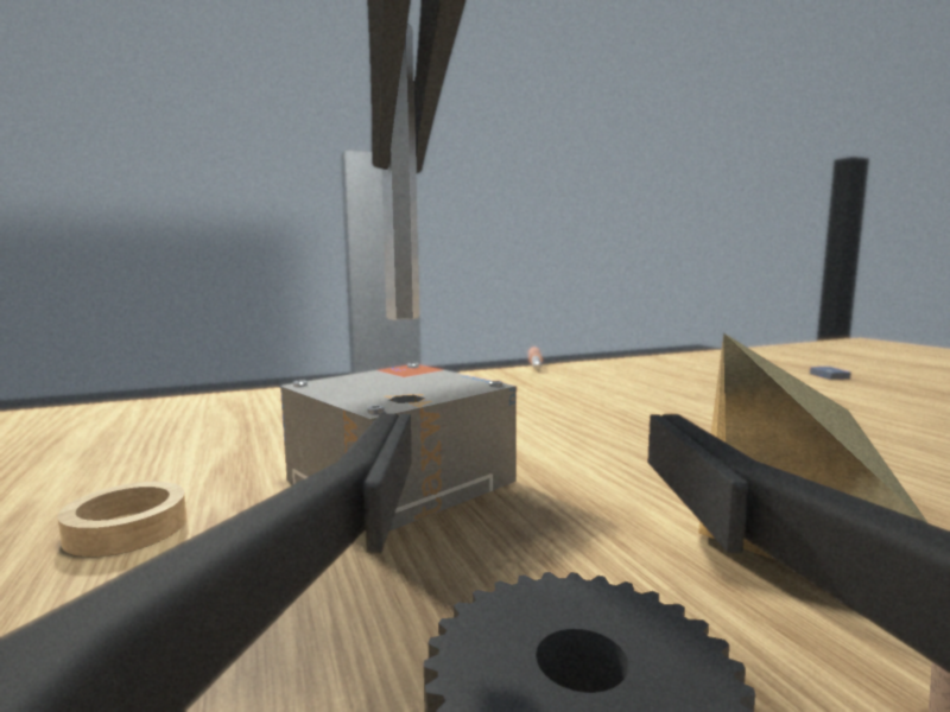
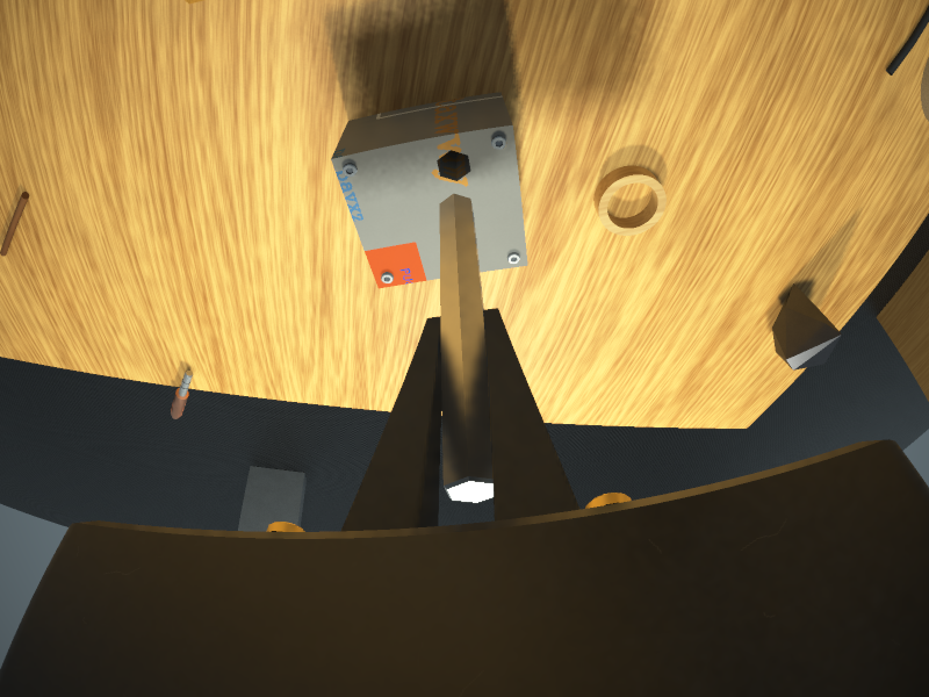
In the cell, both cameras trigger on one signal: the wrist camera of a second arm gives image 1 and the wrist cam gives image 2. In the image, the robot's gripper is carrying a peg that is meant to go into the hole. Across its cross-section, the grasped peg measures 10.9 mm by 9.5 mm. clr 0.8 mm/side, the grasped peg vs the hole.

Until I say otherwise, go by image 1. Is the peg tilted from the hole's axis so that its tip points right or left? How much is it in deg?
0°
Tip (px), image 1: (403, 318)
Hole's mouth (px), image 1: (406, 399)
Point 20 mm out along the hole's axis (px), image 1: (405, 340)
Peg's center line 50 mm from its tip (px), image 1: (398, 160)
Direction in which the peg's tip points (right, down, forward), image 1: [0.01, 0.99, 0.17]
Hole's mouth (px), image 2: (454, 165)
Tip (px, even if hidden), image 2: (456, 207)
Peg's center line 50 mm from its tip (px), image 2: (463, 326)
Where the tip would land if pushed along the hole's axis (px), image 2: (454, 167)
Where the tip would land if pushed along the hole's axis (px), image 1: (405, 398)
